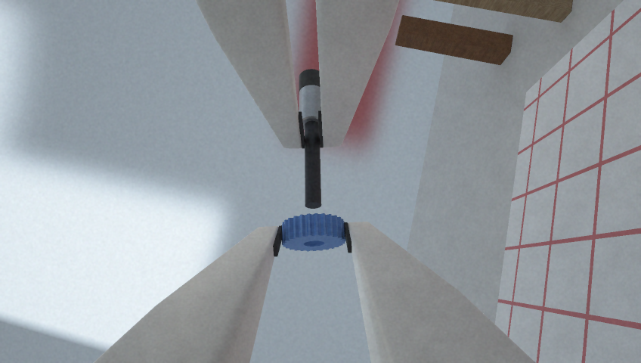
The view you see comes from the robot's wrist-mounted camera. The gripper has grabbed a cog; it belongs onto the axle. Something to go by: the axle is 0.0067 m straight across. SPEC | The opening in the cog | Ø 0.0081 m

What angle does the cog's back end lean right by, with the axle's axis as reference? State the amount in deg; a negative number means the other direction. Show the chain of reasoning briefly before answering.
Leading end at (313, 223)
10 mm back along its center line: (314, 248)
If it were straight, that would be at (313, 248)
The difference has a component of 0.9 px right
At about 2.65 px/mm, that's 0.9 / 2.65 = 0.3 mm
Its back end leans asin(0.3 / 10) = 2° that way, so its leading end points left
Answer: 2

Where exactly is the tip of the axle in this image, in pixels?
(313, 205)

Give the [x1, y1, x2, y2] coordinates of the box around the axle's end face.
[304, 202, 321, 208]

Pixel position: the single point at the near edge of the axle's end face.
(313, 202)

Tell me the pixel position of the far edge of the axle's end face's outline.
(313, 208)

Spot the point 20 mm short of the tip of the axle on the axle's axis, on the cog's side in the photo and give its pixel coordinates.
(313, 254)

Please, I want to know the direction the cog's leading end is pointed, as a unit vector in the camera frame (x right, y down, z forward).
[-0.05, -0.91, 0.40]

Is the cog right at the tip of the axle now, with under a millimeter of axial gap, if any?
No

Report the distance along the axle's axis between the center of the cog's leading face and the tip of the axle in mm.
8.2 mm

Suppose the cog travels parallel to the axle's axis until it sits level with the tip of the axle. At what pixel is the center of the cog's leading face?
(312, 204)
